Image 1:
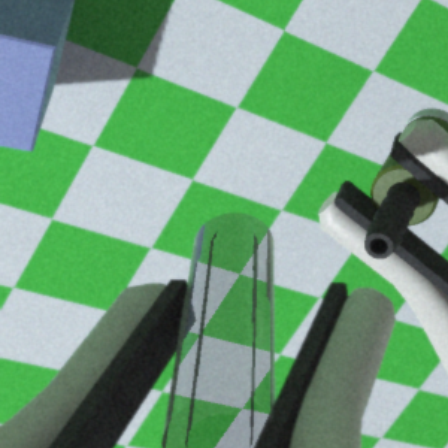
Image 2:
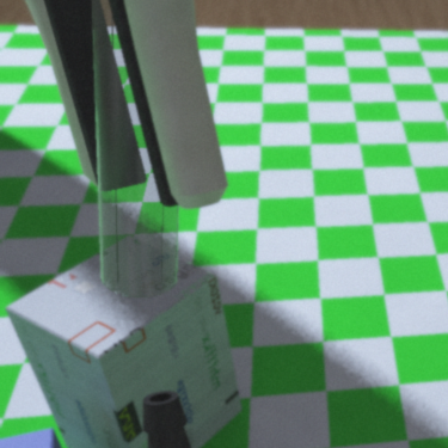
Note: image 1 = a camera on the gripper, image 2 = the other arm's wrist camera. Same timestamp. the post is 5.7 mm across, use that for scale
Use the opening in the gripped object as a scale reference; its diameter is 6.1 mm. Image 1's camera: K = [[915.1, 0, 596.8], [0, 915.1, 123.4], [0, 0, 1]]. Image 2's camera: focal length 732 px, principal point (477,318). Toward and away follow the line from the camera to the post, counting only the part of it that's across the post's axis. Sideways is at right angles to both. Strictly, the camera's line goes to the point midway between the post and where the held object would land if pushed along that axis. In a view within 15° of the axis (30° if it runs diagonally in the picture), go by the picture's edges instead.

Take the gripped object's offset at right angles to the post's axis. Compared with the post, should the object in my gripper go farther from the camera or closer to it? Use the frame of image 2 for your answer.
It should go closer to the camera.
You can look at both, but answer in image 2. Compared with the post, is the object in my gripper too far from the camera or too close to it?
It's too far from the camera.
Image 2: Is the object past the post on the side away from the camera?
Yes
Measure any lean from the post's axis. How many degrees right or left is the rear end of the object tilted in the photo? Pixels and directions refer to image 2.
7.3° right.
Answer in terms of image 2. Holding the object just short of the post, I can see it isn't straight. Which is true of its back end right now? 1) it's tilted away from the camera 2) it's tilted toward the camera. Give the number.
2
